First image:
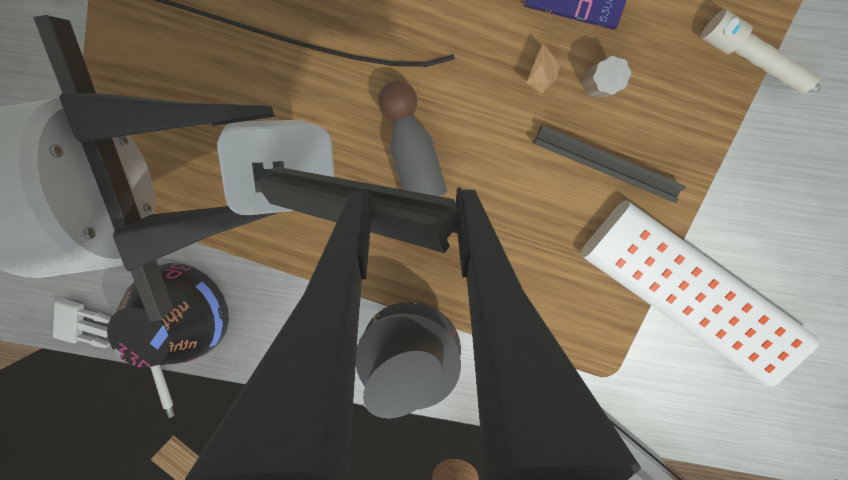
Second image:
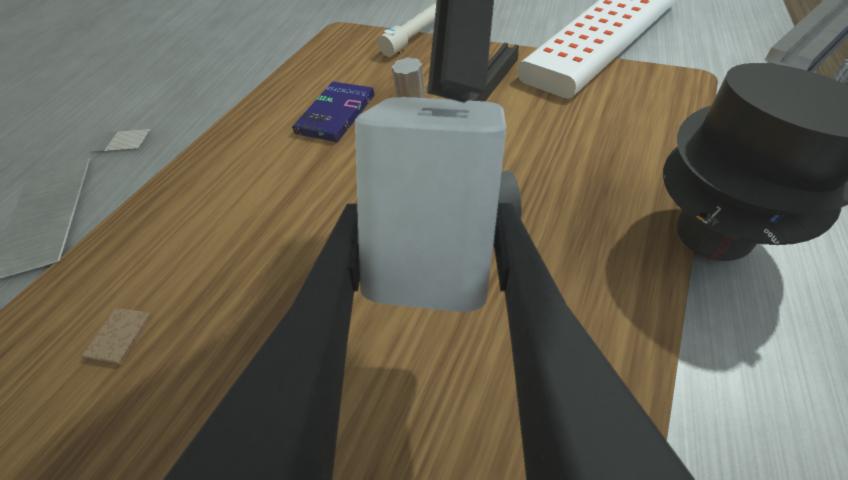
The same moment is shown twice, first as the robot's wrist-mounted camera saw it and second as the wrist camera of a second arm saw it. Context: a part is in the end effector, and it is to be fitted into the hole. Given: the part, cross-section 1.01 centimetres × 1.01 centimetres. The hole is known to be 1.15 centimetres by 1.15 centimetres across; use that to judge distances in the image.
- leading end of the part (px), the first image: [272, 185]
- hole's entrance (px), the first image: [269, 176]
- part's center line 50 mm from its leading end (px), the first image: [361, 205]
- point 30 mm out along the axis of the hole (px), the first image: [275, 191]
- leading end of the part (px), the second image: [455, 92]
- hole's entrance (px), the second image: [444, 112]
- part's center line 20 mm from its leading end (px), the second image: [463, 7]
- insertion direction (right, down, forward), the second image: [-0.04, 0.90, 0.43]
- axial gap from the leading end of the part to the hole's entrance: 5 mm
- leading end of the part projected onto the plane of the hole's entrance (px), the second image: [454, 112]
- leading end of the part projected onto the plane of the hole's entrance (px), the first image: [271, 182]

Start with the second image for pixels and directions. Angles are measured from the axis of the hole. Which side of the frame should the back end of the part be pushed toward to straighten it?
Left

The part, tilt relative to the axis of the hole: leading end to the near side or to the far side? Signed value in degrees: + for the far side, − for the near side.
-27

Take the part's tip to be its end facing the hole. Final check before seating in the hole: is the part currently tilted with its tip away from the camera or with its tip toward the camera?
It is tilted with its tip 27° toward the camera.

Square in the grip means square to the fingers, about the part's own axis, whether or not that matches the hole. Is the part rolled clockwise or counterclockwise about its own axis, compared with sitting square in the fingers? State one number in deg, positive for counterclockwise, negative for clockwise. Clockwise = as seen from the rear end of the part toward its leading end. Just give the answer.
29

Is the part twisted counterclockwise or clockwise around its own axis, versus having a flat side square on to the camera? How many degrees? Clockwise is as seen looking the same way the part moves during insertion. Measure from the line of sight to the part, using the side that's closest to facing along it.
counterclockwise, 26°

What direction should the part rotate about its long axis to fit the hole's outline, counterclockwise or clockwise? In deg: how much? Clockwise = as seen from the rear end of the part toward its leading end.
clockwise, 30°

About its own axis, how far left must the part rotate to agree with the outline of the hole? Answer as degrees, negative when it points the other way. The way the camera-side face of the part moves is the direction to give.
30
